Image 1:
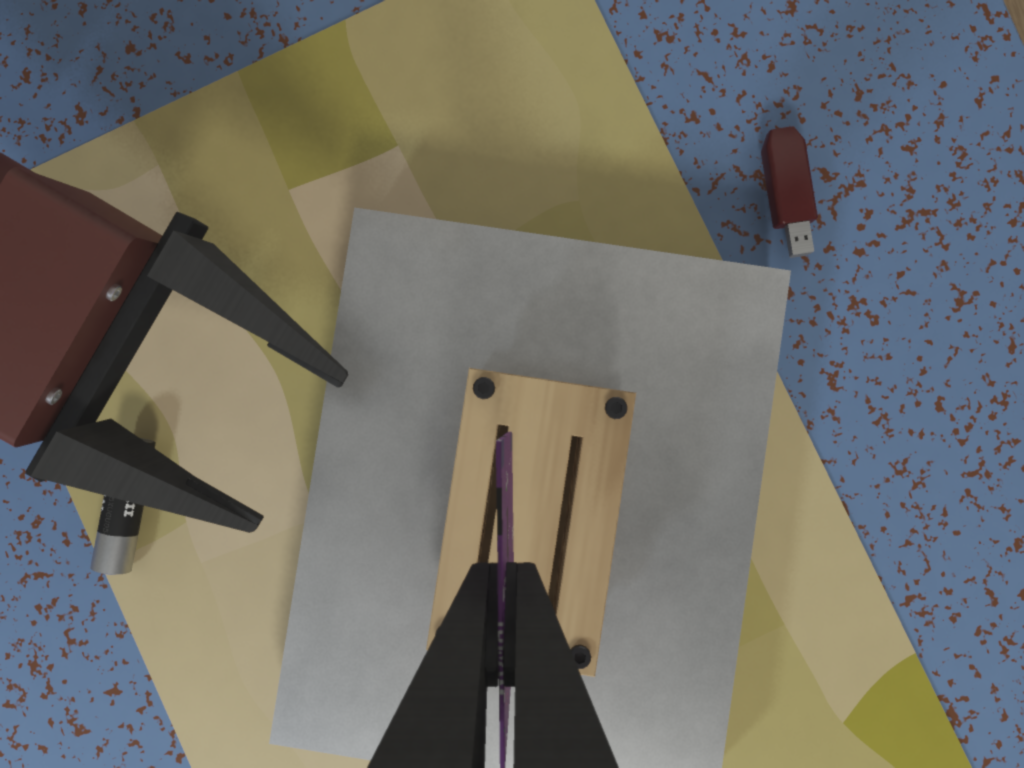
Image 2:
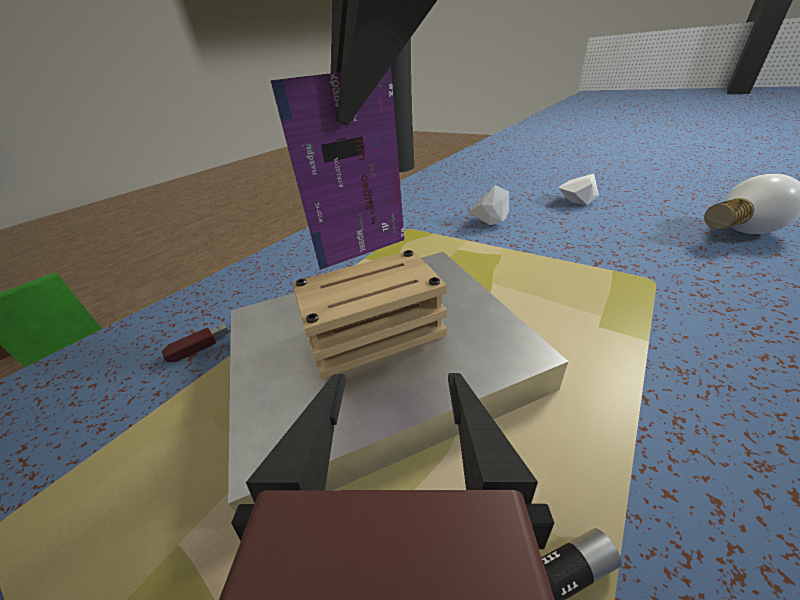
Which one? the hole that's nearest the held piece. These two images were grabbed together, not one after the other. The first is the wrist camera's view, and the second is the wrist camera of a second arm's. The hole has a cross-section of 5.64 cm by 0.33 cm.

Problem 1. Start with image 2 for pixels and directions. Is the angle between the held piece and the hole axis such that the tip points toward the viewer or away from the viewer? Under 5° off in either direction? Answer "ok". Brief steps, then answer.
Tip at (364, 254)
50 mm back along its center line: (349, 162)
If it were straight, that would be at (349, 162)
The difference has a component of 0.0 px away from the viewer
At about 0.52 px/mm, that's 0.0 / 0.52 = 0.0 mm
Its back end leans asin(0.0 / 50) = 0° that way
=> ok

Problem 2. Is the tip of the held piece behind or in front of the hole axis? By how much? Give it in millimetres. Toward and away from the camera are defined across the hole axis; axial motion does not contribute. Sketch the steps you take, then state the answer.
Tip at (364, 254), hole at (374, 293)
Gap along the axis ≈ 22.9 mm
Pushed straight in, it lands at (369, 287)
Its miss has a component of 6.5 px away from the viewer
Scale that way ≈ 0.93 px/mm
Offset = 6.5 / 0.93 = 7.0 mm
=> Behind, 7.0 mm

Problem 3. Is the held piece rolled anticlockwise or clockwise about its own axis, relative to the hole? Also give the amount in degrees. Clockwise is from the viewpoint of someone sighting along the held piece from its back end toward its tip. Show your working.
Across its tip, its midline runs from (322, 269) to (402, 240)
Matched to the hole, that would run from (320, 265) to (405, 243)
So it's rolled about 9° anticlockwise
=> Anticlockwise, 9°

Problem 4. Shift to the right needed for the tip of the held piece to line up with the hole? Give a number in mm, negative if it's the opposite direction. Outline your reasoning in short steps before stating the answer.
Tip at (364, 254), hole at (374, 293)
Gap along the axis ≈ 22.9 mm
Pushed straight in, it lands at (369, 287)
Its miss has a component of 3.6 px to the left
Scale that way ≈ 1.67 px/mm
Offset = 3.6 / 1.67 = 2.2 mm
=> 2.2
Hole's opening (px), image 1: (489, 518)
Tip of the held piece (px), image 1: (511, 530)
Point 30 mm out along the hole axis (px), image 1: (483, 532)
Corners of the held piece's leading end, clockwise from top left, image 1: (509, 436), (512, 436), (514, 626), (511, 626)
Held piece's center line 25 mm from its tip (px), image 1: (509, 545)
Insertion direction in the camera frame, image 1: [0.02, 0.04, 1.00]
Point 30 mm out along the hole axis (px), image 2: (367, 247)
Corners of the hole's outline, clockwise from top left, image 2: (327, 305), (416, 279), (418, 281), (328, 308)
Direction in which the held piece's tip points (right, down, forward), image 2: [0.08, 0.80, 0.59]
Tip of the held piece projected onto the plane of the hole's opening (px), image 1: (513, 520)
